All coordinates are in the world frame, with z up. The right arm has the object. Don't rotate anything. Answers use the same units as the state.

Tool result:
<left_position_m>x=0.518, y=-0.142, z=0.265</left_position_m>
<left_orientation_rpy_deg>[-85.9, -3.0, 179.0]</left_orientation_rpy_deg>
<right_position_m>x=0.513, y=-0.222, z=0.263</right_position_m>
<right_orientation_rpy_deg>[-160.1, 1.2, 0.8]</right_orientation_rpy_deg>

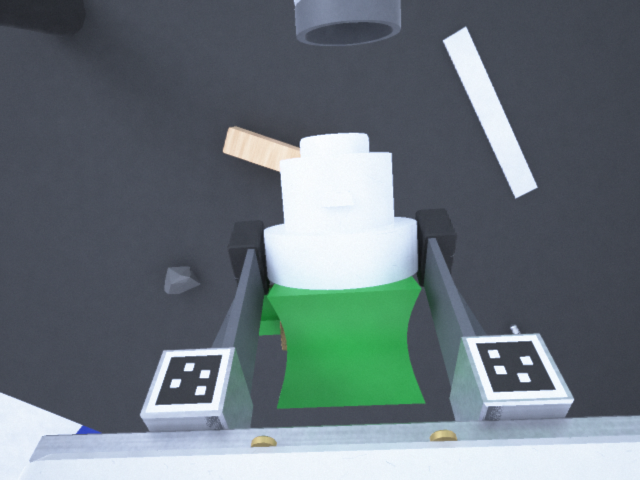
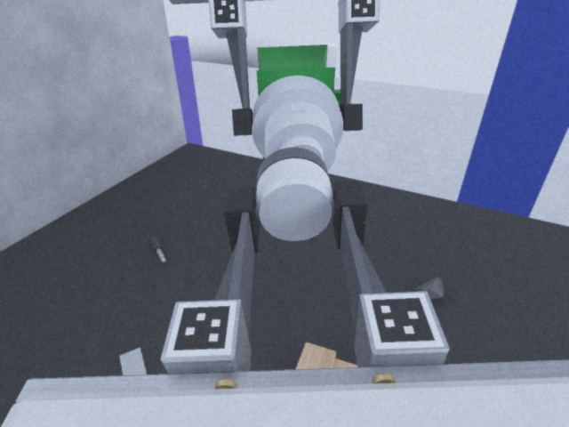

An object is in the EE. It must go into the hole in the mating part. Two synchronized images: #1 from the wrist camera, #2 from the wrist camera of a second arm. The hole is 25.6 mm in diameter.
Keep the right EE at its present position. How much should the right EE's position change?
x=0.000, y=0.000, z=0.000

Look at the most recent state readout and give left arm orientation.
[-85.9, -3.0, 179.0]
